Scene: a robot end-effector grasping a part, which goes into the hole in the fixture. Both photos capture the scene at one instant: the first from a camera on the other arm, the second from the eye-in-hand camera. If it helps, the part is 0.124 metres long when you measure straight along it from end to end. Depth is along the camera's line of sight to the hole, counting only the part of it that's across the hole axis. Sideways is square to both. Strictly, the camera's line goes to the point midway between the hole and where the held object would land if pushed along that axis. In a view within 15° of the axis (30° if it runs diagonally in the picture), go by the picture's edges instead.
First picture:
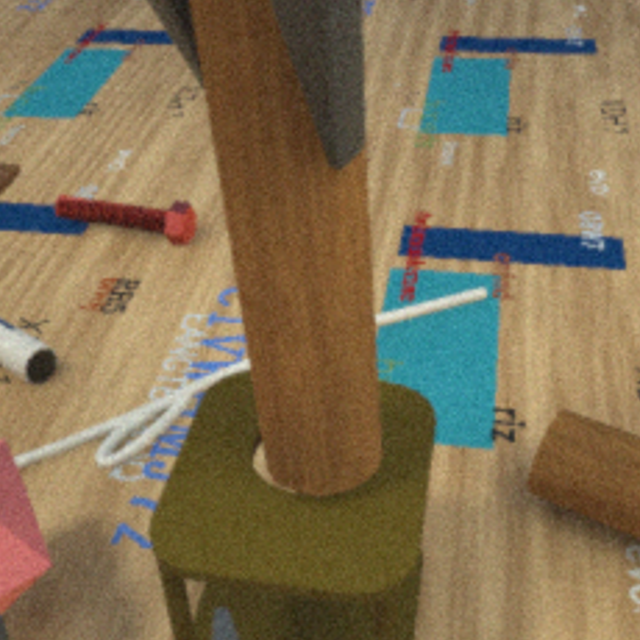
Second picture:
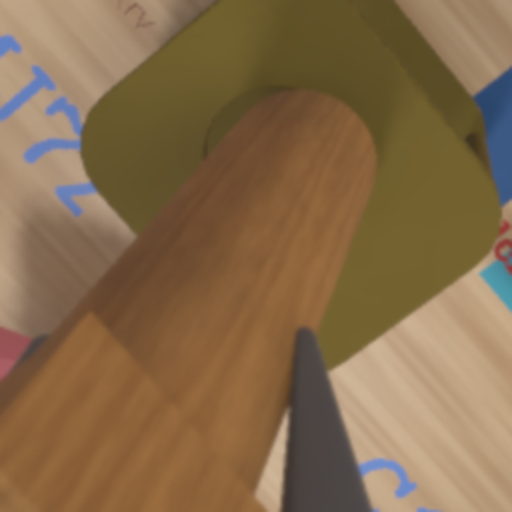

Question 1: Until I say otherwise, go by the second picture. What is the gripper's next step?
Tilt the part's rear end 4 degrees right and 3 degrees toward the camera, pivoting on its tip. Move the part 4.2 mm left and 1.9 mm away from the camera. Then guide it straight in.
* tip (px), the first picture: x=323, y=454
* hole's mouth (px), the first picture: x=309, y=451
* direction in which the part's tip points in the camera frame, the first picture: [0.11, 0.76, 0.64]
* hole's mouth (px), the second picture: x=277, y=158
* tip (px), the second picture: x=303, y=161
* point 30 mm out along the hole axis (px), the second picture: x=252, y=215
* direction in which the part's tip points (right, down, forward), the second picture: [0.11, -0.27, 0.96]
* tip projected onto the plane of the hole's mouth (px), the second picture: x=304, y=157
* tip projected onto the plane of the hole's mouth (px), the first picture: x=323, y=461
